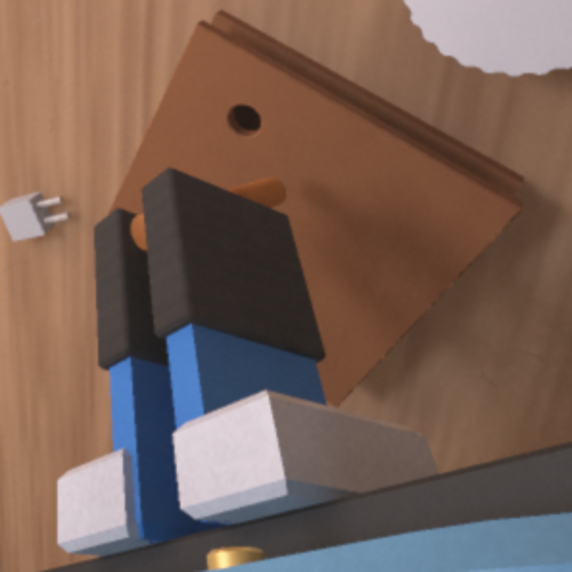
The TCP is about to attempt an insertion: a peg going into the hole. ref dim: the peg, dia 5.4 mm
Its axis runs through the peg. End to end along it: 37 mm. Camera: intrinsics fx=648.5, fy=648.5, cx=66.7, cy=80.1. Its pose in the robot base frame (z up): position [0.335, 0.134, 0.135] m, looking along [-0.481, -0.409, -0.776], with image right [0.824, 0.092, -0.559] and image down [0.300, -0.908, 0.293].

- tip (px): (273, 191)
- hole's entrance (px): (244, 121)
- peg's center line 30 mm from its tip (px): (173, 223)
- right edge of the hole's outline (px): (260, 124)
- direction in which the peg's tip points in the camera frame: [0.74, -0.05, 0.67]
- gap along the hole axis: 10.3 mm
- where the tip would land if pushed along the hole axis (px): (289, 169)
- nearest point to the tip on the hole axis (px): (225, 139)
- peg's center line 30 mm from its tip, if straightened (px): (211, 274)
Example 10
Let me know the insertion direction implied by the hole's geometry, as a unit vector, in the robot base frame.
[0.00, 0.00, -1.00]
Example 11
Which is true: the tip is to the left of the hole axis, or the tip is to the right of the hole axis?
right
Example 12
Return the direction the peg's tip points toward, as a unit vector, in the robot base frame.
[0.27, -0.16, -0.95]
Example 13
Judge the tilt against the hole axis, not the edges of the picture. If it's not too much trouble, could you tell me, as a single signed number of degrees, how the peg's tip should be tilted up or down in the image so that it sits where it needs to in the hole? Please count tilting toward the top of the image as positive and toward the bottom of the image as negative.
+11.0°
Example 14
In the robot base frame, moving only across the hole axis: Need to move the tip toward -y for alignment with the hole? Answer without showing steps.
no
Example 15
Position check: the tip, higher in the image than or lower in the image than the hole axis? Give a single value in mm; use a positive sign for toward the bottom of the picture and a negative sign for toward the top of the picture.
8.2
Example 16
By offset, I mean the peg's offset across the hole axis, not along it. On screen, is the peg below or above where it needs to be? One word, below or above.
below
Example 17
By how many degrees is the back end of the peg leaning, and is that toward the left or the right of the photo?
14.4°, toward the left.
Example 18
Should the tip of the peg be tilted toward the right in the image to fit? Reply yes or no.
no
